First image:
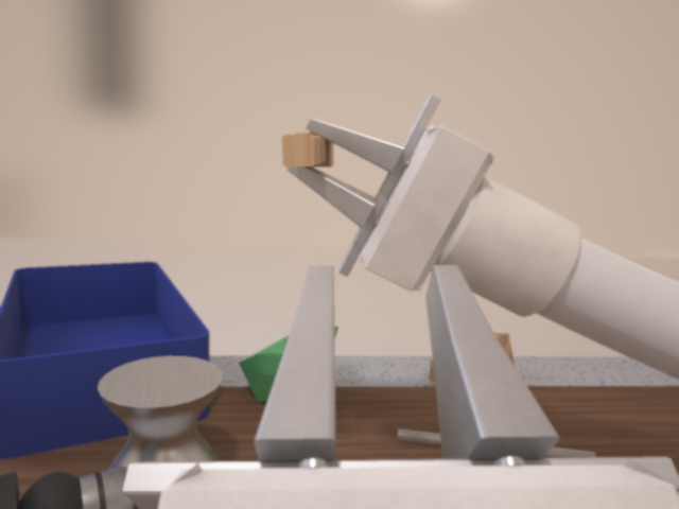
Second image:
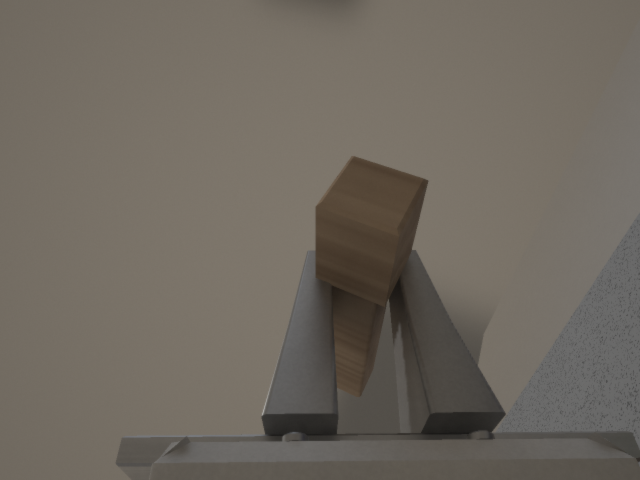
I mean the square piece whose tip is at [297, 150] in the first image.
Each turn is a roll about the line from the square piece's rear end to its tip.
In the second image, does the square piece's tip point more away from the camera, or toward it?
away
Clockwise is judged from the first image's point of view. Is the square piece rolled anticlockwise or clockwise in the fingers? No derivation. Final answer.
anticlockwise
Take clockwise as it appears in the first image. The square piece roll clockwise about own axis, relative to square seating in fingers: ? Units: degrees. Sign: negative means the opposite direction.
-27.3
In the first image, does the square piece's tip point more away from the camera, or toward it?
toward
